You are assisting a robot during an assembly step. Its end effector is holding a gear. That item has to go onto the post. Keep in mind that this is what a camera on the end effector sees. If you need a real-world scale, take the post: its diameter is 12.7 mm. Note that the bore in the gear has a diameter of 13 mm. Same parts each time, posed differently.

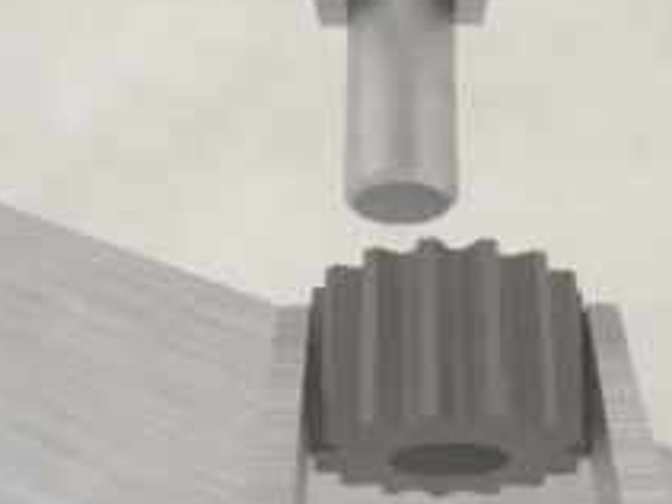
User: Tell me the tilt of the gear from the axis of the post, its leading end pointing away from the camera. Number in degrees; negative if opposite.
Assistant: +3
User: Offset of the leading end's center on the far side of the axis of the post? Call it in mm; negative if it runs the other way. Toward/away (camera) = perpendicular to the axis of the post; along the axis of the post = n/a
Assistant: +5.6

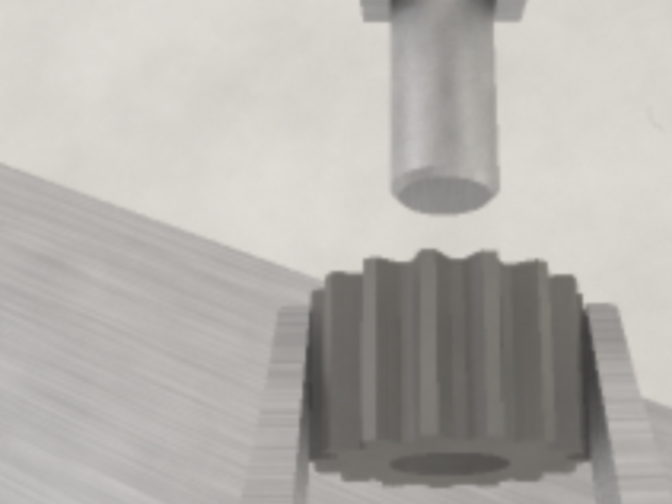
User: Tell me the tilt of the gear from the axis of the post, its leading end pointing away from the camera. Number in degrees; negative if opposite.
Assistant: 0
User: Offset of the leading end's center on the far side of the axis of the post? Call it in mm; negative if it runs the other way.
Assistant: 0.0

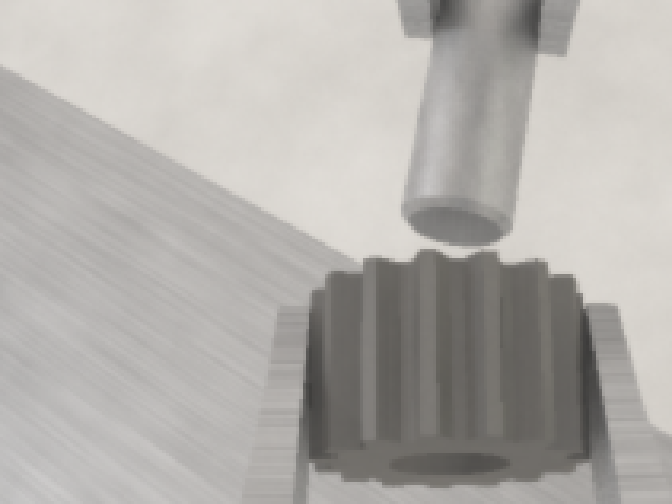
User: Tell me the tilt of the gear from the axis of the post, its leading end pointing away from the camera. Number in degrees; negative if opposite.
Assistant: +1
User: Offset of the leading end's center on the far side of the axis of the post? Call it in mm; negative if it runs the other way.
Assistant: +2.0

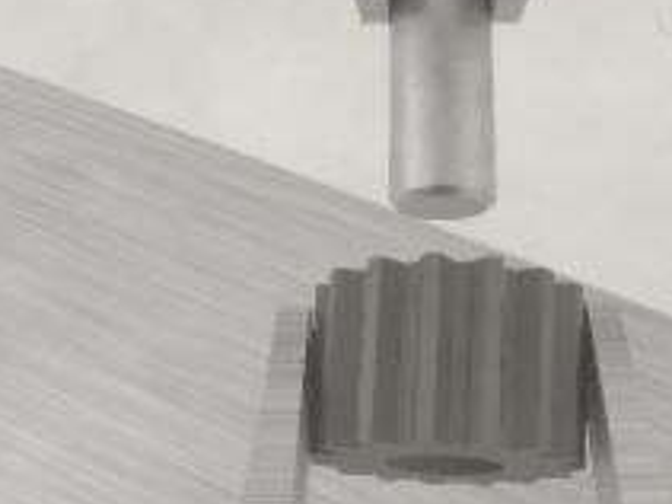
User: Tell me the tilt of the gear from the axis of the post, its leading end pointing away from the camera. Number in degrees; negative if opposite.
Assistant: +6
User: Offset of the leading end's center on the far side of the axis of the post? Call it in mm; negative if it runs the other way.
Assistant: -5.8

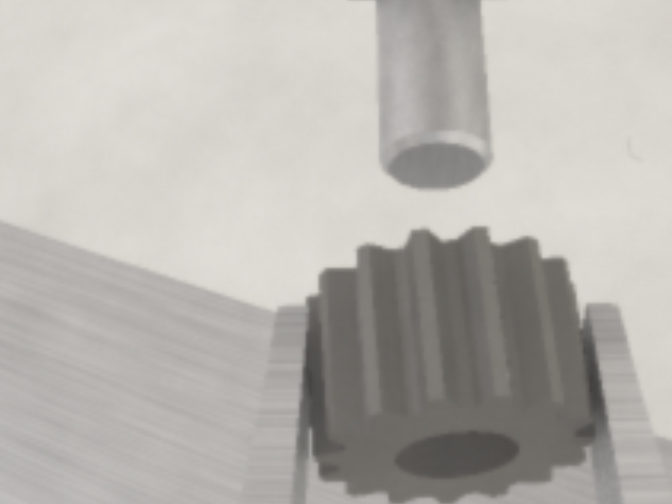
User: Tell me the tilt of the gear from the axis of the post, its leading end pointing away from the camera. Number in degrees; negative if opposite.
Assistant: +6
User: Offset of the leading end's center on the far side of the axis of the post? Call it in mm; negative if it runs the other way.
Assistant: +6.1

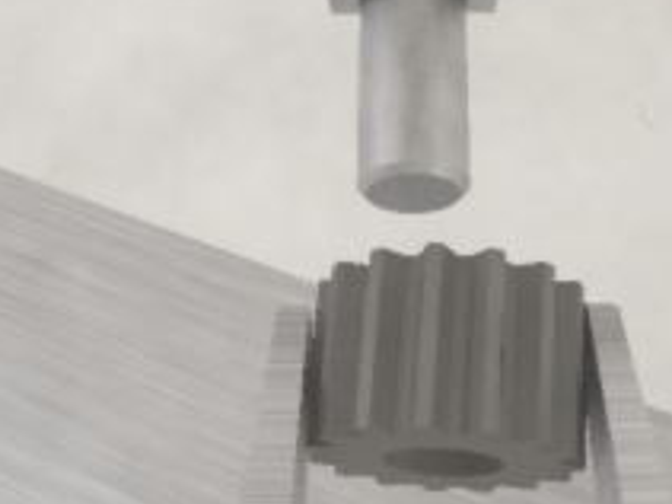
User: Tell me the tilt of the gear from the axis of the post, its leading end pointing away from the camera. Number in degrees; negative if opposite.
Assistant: +2
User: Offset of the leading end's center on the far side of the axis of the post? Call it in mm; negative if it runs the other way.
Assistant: +4.7
